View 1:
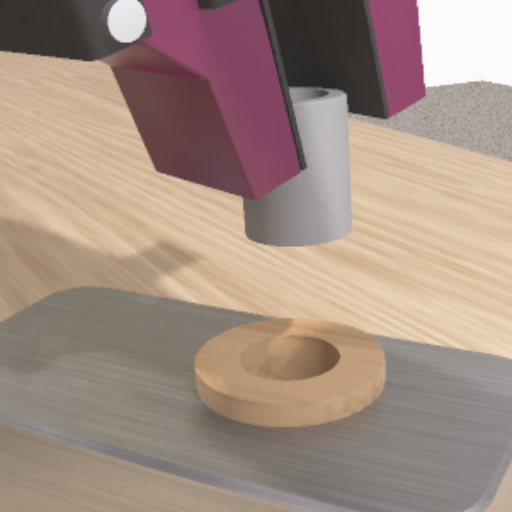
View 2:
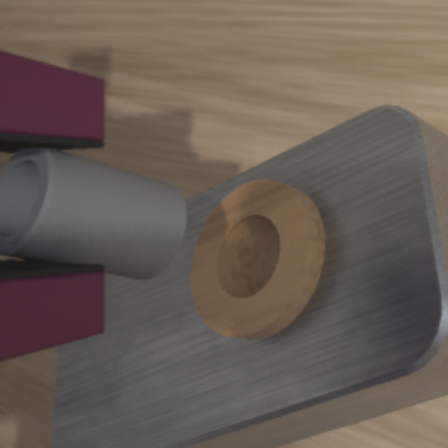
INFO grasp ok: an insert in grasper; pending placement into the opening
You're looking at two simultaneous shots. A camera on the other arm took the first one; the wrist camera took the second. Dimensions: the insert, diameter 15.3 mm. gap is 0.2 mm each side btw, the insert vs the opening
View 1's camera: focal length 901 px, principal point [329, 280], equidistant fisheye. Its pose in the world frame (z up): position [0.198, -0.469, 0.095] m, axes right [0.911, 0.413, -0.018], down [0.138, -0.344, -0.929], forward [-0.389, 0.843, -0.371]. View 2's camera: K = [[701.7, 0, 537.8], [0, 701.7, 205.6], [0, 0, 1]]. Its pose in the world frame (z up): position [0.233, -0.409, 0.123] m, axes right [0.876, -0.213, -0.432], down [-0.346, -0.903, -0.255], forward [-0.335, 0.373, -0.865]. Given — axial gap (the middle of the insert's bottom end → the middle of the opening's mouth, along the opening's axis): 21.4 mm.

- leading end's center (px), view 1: [298, 229]
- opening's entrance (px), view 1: [289, 356]
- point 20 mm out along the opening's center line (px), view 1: [284, 234]
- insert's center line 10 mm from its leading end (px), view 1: [294, 161]
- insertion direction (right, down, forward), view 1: [0.02, 0.93, 0.37]
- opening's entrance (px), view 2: [247, 256]
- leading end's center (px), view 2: [153, 230]
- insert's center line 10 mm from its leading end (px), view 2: [88, 215]
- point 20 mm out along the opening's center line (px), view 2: [148, 231]
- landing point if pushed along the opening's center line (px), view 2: [260, 257]
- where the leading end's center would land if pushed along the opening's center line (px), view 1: [303, 363]

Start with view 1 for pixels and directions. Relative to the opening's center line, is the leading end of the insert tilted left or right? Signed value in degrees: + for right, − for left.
+1

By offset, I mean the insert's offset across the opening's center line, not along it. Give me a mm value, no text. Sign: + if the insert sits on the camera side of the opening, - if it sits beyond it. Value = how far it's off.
2.5

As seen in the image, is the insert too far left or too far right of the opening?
Too far right

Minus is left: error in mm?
2.1 mm

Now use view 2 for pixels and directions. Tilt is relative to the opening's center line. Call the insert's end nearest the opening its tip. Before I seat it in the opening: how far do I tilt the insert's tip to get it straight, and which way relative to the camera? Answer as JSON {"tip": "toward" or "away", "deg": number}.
{"tip": "away", "deg": 2}

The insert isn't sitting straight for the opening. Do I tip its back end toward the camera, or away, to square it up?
Toward
